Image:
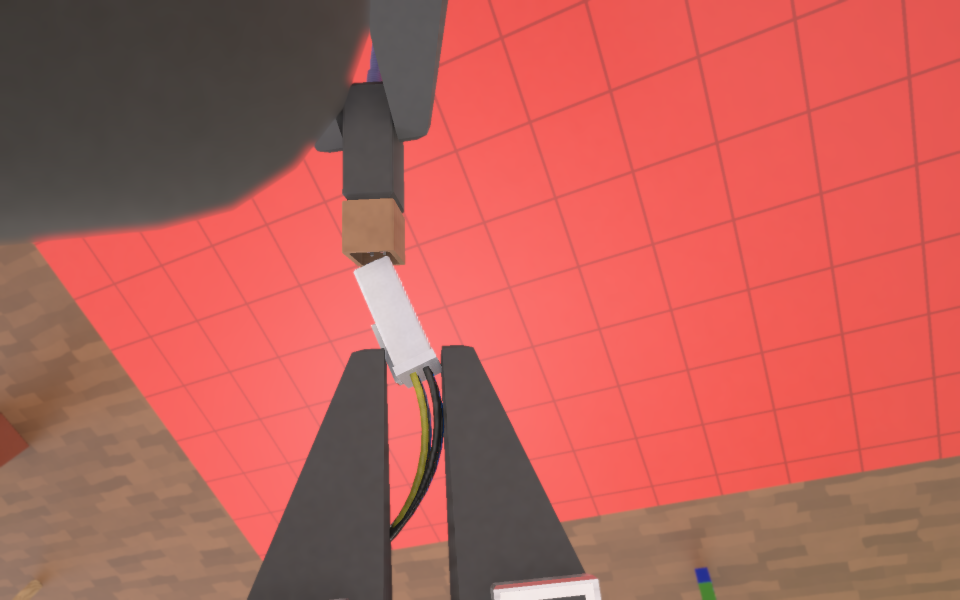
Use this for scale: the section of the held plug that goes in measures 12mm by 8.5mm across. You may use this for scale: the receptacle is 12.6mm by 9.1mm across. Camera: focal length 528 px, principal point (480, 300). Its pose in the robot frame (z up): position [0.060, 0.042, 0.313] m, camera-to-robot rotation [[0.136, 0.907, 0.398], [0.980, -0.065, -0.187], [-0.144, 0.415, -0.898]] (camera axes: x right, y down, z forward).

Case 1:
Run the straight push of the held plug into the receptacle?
Not yet. Tilt the held plug's back end 21° left and 17° away from the camera, pivoting on its tip. Shift the held plug 1.8 mm towards the camera. Then slide it straight in.
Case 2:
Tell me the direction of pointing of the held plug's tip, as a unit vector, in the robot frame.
[-0.68, -0.43, -0.59]
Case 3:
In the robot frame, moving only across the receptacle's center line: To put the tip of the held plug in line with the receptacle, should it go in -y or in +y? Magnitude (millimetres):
0.5 mm +y
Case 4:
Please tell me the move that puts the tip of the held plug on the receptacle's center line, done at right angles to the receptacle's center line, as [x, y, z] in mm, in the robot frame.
[-1.0, 0.5, 1.5]
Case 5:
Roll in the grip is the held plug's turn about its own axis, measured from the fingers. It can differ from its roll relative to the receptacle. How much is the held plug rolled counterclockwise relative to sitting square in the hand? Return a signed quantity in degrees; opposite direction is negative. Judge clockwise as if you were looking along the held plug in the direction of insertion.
10
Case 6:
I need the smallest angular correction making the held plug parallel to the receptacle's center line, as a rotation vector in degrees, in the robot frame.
[14, 7, -22]
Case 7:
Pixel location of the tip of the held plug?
(376, 272)
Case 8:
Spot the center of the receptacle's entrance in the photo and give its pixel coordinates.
(375, 258)
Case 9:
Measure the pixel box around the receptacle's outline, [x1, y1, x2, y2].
[348, 251, 400, 265]
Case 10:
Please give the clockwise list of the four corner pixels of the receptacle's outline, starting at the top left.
(348, 253), (389, 251), (400, 264), (362, 265)
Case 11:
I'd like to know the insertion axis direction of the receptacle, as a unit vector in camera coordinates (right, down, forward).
[-0.04, -0.99, 0.16]
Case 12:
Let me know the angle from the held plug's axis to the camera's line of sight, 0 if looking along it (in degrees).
63
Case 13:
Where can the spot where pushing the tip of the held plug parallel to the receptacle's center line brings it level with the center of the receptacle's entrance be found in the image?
(376, 260)
